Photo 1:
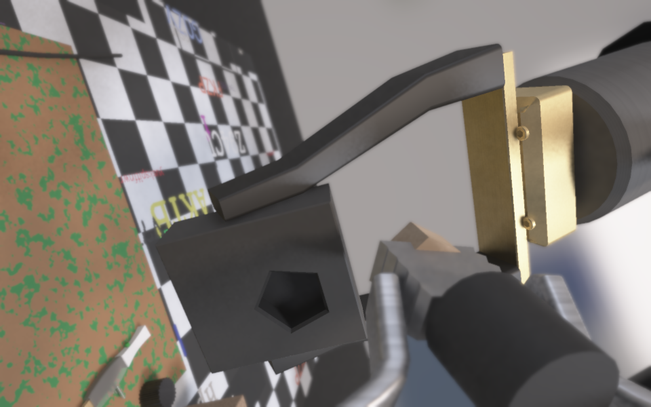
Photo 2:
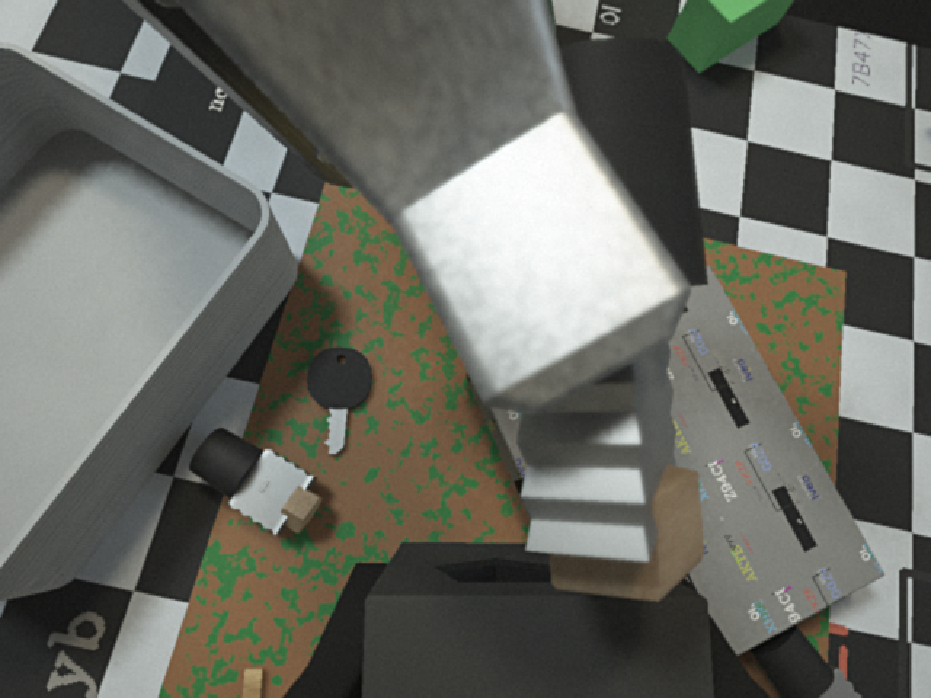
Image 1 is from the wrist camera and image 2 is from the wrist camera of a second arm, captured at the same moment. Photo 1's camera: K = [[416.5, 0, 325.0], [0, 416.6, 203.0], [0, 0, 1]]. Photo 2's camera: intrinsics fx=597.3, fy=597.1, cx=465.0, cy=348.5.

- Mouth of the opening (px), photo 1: (292,300)
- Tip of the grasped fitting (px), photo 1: (410,251)
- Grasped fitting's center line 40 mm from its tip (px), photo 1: (523,366)
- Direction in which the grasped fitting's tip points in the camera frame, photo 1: [-0.27, -0.36, 0.89]
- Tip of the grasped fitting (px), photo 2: (618,565)
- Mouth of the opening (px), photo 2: (499,570)
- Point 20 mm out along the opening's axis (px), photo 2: (499,439)
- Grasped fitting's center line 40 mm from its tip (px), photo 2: (587,167)
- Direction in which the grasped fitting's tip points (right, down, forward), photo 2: [0.09, 0.99, 0.06]
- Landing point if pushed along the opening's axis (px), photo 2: (621,634)
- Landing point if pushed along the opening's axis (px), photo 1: (405,239)
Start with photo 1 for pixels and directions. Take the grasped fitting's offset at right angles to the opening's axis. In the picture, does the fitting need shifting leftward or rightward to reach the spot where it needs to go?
It needs shifting leftward.
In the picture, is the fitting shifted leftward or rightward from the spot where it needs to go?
It's shifted rightward.
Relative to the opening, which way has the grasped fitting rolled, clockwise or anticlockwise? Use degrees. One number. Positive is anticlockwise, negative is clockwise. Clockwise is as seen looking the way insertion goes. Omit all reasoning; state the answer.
-26
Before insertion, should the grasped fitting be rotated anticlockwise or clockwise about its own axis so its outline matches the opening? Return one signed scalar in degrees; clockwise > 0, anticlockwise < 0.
-26
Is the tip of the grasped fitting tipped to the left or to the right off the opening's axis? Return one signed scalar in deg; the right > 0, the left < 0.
-14
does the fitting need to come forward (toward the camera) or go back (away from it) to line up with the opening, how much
back, 13.5 mm
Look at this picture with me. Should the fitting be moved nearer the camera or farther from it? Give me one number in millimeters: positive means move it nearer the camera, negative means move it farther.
-13.5 mm
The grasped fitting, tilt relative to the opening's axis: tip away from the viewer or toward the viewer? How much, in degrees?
Toward, 4°
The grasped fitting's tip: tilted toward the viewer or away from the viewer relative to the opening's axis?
Toward
